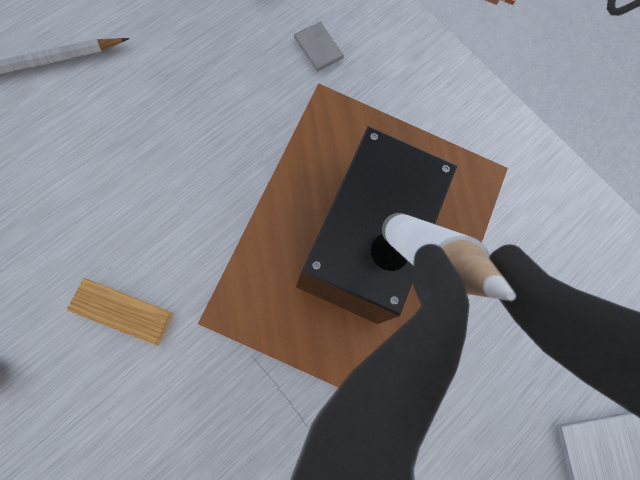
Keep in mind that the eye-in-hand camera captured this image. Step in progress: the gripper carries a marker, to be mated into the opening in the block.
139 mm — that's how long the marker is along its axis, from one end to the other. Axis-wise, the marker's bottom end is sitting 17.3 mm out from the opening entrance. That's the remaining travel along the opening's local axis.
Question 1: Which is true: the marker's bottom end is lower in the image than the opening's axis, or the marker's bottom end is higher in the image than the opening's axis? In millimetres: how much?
higher, 6.5 mm
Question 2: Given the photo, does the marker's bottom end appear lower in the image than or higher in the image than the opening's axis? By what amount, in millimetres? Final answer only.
higher, 6.5 mm
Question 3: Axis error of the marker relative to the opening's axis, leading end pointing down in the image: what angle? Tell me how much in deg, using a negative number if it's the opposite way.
-21
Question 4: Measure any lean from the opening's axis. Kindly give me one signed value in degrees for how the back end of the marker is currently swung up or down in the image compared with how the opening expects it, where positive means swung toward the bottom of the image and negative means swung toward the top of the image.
+21°
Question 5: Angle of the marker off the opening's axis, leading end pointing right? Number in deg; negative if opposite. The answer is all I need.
6
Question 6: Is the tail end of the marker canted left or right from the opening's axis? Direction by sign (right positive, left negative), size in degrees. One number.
-6
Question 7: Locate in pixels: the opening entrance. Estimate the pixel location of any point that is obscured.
x=390, y=251
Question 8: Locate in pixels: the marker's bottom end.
x=398, y=229
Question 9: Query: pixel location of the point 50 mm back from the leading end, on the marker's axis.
x=418, y=241
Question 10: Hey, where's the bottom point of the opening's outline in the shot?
x=391, y=271
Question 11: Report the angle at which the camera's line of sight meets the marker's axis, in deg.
10°
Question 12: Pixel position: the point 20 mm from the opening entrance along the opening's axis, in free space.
x=401, y=241
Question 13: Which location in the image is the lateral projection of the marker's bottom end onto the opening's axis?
x=399, y=243
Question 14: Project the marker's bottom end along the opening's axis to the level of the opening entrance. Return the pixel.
x=389, y=238
